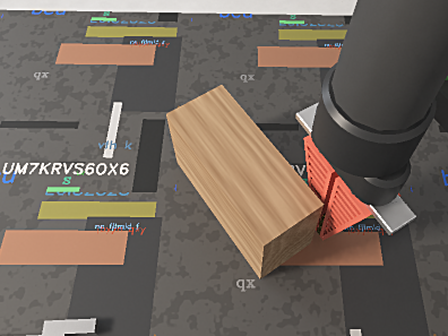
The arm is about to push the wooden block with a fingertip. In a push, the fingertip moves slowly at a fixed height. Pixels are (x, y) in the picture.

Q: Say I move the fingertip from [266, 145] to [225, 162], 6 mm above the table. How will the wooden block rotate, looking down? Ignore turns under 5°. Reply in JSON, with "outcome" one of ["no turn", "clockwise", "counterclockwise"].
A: {"outcome": "counterclockwise"}
